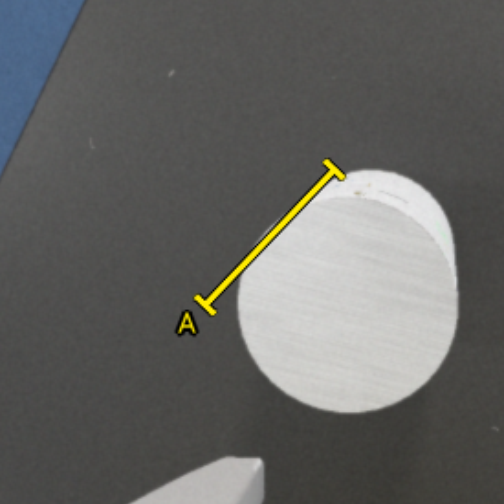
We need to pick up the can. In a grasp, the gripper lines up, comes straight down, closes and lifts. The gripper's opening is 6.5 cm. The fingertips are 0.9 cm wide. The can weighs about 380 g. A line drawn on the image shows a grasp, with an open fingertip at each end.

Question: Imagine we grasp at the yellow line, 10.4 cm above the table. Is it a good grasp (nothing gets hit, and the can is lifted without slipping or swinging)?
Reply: No.
